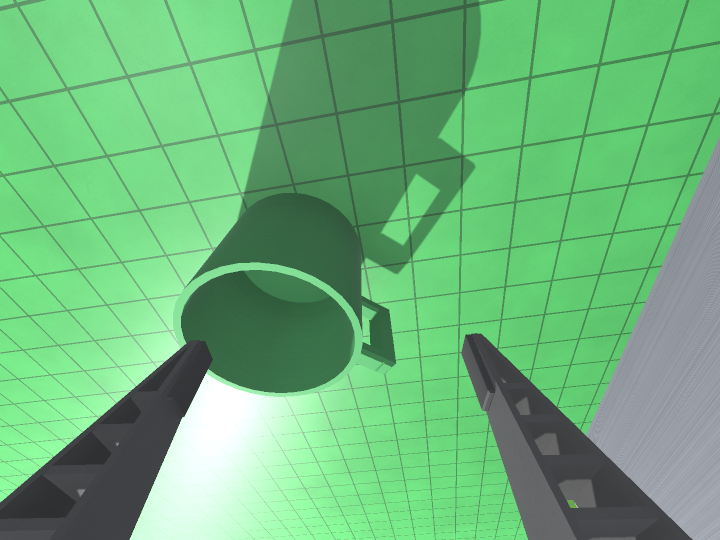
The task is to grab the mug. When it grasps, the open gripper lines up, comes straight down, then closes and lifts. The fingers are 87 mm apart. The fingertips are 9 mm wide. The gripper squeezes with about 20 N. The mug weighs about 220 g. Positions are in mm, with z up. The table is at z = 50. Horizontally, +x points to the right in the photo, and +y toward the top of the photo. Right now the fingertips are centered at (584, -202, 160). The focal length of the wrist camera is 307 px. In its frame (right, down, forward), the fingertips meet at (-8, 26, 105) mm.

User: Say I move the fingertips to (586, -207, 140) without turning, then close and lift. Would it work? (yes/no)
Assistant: no

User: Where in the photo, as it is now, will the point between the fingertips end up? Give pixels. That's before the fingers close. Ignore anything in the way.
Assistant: (342, 317)

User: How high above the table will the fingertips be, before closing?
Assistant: 90 mm
